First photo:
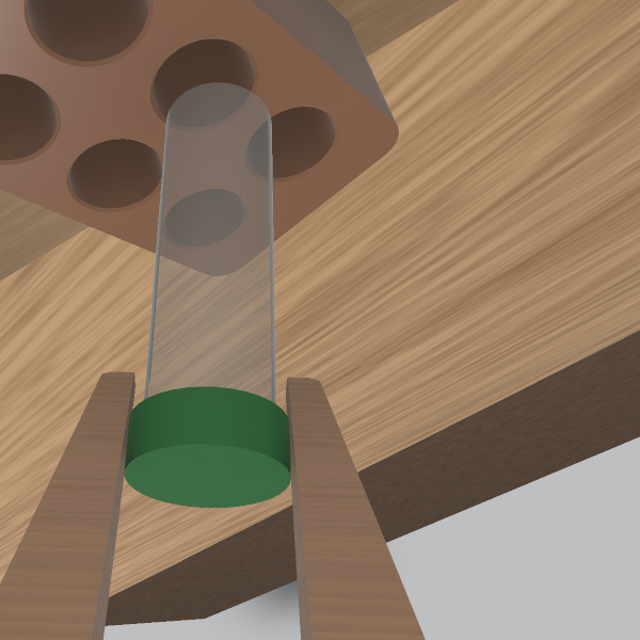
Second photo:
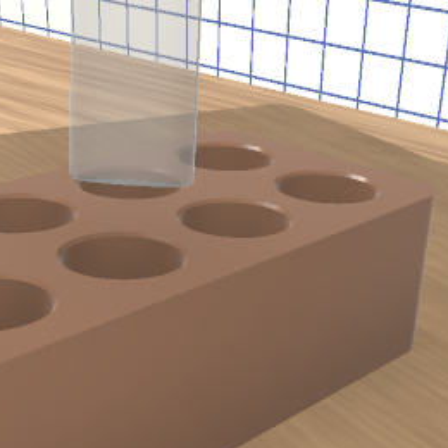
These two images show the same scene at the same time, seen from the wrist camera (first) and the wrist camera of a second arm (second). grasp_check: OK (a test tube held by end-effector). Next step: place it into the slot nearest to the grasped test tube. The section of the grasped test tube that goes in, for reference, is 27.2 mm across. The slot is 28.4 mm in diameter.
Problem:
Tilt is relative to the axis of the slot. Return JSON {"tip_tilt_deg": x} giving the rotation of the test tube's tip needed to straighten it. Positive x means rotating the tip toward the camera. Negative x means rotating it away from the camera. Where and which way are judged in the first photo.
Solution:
{"tip_tilt_deg": 6}

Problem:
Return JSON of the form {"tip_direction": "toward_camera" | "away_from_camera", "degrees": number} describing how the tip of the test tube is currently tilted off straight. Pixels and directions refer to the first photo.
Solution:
{"tip_direction": "away_from_camera", "degrees": 6}

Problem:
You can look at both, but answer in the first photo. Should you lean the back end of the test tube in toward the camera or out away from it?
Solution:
away

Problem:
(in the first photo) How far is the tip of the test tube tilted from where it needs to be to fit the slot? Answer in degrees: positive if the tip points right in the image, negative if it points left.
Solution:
+14°

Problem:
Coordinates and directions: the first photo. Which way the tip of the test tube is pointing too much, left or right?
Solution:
It points too much to the right.

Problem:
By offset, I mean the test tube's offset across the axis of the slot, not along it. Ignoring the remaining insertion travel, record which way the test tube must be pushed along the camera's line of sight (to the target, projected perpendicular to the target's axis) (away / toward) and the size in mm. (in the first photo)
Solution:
Away, 2 mm

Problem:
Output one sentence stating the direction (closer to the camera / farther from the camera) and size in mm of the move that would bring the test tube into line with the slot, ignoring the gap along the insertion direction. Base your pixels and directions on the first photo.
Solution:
Move it 2 mm farther from the camera.
